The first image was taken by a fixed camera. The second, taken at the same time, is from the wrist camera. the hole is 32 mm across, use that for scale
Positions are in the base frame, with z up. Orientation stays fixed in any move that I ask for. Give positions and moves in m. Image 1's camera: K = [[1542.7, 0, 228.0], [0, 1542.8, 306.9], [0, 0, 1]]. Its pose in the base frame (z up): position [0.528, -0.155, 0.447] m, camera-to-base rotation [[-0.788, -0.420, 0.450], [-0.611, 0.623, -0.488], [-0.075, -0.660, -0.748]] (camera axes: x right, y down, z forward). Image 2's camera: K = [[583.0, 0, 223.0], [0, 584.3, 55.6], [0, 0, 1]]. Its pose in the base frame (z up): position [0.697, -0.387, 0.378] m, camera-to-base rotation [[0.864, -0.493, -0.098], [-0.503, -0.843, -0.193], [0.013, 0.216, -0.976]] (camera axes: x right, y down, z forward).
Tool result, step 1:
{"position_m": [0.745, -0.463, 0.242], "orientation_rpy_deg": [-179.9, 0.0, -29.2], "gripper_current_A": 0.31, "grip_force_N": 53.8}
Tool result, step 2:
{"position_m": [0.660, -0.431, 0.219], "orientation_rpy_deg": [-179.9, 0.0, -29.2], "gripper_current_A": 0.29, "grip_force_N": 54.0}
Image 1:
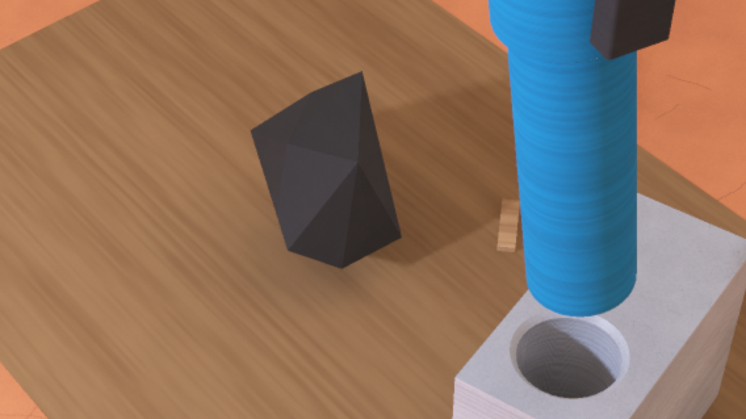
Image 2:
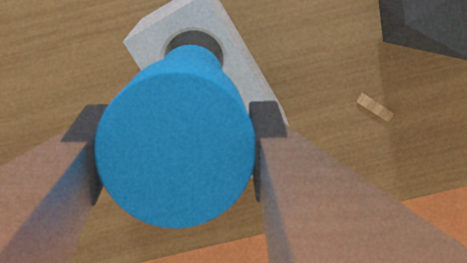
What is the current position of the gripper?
[0.660, -0.431, 0.219]

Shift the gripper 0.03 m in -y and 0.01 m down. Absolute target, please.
[0.660, -0.461, 0.209]

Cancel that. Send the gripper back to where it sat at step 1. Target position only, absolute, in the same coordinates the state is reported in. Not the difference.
[0.745, -0.463, 0.242]

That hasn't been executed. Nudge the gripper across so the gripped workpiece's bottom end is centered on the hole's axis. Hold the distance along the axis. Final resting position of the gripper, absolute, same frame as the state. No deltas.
[0.660, -0.431, 0.219]
